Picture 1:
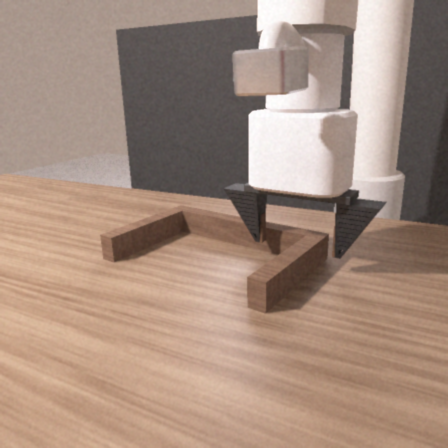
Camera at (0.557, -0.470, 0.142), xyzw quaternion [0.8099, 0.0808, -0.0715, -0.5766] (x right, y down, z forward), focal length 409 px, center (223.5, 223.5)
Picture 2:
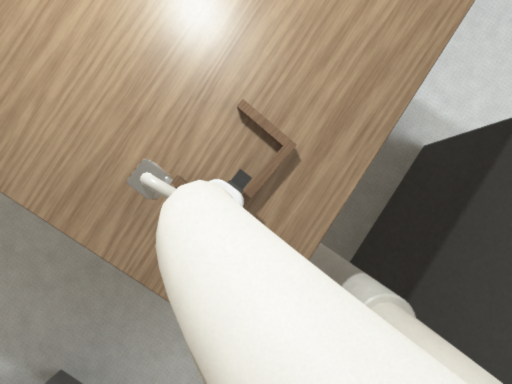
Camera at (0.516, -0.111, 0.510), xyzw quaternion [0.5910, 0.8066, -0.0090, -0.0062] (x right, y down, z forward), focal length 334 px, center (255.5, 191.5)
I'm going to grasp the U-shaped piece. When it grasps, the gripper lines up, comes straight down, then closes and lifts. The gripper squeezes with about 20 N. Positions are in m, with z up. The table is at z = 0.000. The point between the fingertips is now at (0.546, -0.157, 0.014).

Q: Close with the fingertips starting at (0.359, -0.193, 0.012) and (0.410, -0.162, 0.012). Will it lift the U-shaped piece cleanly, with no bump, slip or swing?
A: No.
